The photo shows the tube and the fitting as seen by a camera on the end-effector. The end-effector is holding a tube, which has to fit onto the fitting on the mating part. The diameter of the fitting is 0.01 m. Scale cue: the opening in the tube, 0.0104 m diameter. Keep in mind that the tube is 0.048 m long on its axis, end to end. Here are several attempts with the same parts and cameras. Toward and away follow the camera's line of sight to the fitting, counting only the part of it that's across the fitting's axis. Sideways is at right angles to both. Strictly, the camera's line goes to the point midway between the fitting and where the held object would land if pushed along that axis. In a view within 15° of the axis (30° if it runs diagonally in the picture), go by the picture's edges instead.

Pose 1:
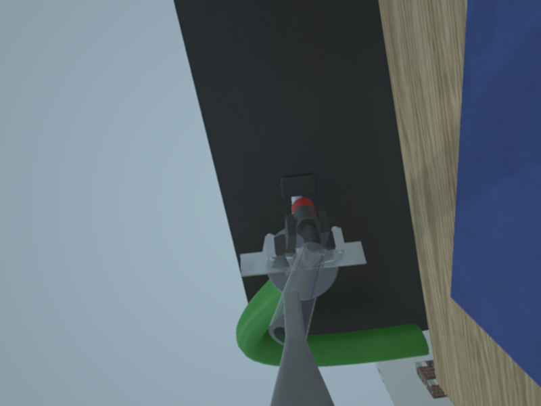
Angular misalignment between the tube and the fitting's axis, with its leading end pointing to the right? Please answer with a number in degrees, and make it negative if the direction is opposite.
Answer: 22
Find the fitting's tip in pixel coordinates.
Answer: [314, 246]

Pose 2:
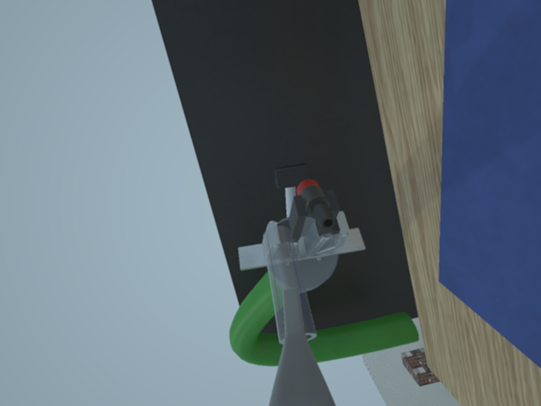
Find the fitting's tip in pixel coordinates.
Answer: [328, 223]

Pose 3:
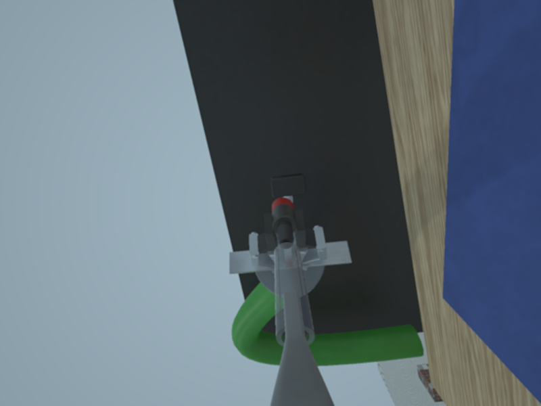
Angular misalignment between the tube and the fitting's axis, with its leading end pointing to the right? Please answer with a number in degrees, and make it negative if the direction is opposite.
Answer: 0
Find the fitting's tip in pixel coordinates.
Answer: [286, 243]

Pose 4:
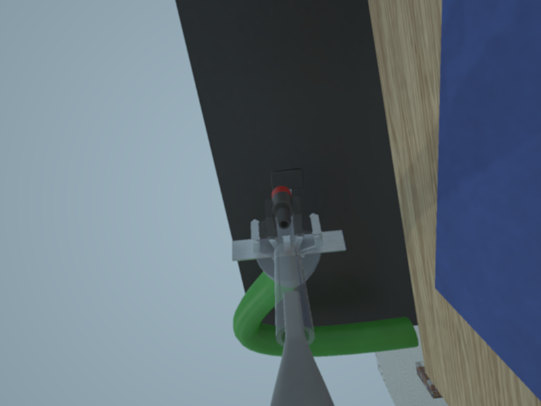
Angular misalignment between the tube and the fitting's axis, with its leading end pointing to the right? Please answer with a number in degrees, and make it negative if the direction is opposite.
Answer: 0
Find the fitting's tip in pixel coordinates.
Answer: [284, 224]

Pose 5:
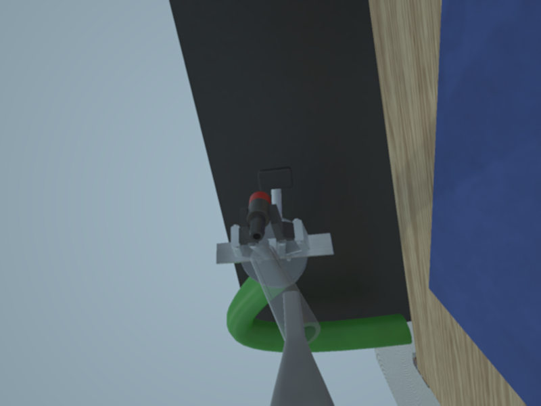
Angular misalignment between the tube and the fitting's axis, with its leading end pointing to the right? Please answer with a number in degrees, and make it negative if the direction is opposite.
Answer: -20
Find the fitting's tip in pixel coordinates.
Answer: [256, 236]

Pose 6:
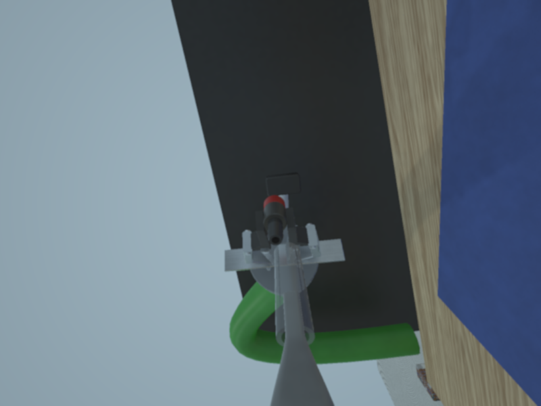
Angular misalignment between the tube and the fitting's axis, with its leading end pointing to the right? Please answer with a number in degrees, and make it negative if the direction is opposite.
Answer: 0
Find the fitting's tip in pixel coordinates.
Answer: [275, 240]

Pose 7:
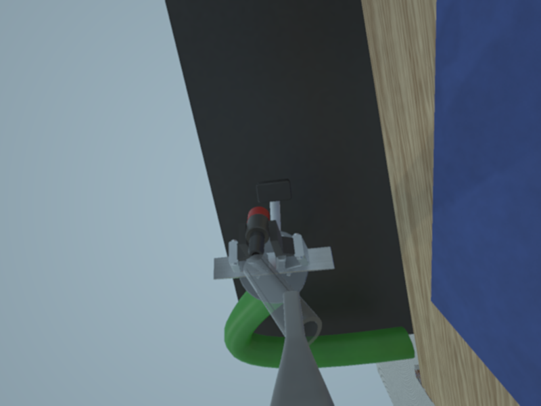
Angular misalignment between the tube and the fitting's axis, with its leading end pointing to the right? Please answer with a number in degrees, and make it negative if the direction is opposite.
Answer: -26
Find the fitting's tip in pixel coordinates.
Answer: [255, 255]

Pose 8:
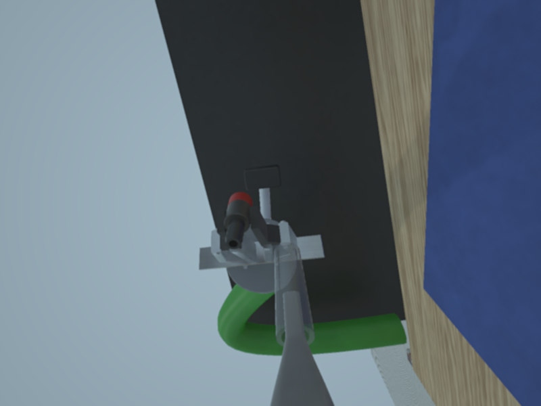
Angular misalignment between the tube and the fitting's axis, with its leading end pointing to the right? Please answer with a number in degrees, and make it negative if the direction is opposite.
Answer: 1
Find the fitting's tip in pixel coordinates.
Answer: [233, 243]
